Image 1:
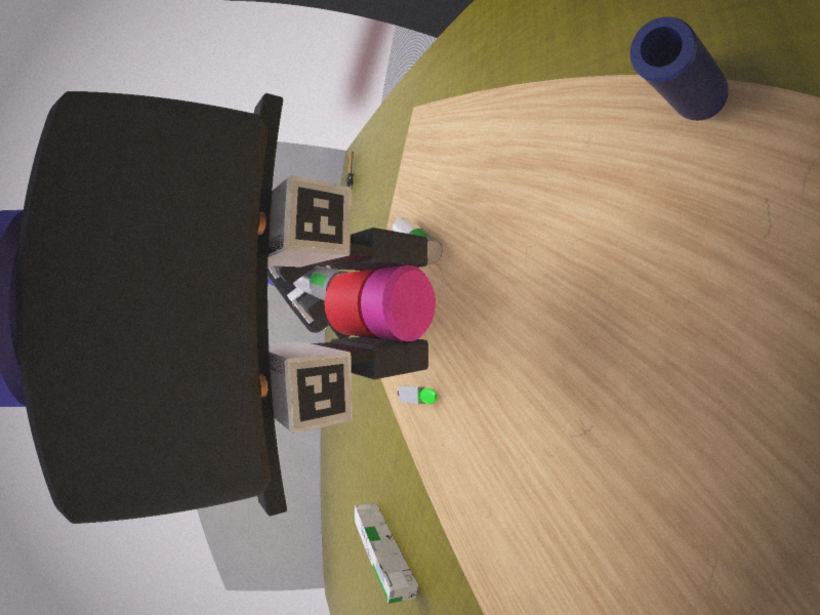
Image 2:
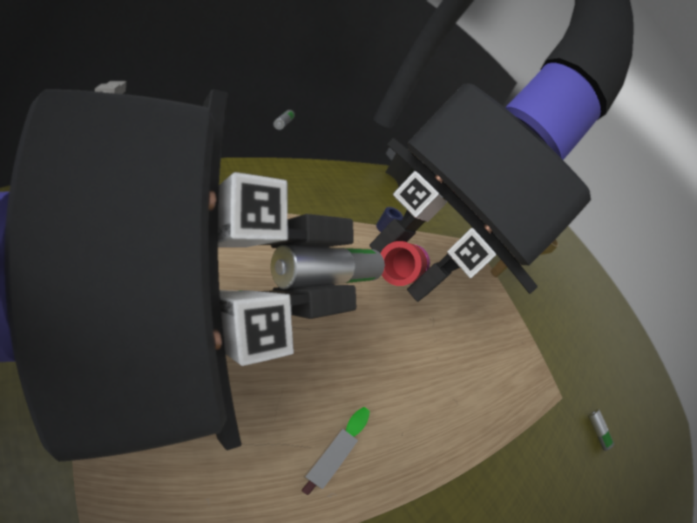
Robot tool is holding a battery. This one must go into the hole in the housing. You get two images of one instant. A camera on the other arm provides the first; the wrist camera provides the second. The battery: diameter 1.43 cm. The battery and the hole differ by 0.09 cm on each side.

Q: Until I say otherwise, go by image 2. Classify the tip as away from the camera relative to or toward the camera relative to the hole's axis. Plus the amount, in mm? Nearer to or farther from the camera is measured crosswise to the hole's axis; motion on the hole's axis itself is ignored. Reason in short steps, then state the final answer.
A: Image 2: tip at [371, 264], hole at [399, 263]
Image 1: tip at [343, 289], hole at [351, 303]
Let g be the gap along the axis, d the offset away from image 2's camera, and s the offset downward in image 2
s ≈ -0.1 mm
In image 2 it looks 12.5 mm out along the axis: 0.26 g + 0.97 d = 12.5
In image 1 it looks 3.1 mm out along the axis: 0.6 g - 0.62 d - 0.5 s = 3.1
Solving: g = 14.4 mm, d = 9.0 mm
Answer: 9.0 mm away
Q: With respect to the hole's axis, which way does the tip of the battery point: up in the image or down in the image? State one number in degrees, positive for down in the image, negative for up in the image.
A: +1
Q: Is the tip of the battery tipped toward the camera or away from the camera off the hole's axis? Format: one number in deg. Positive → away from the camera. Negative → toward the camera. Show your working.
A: If it were straight, the battery would be seen about 21° from end-on
It's seen about 35° from end-on
Its back end leans 35 - 21 = 14° away from the camera, so its tip points toward the camera
Answer: -14
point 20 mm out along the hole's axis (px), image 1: [321, 304]
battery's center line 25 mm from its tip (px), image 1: [321, 282]
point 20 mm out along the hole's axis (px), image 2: [387, 264]
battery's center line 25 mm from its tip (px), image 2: [334, 265]
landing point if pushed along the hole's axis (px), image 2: [381, 264]
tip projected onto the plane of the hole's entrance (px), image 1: [366, 287]
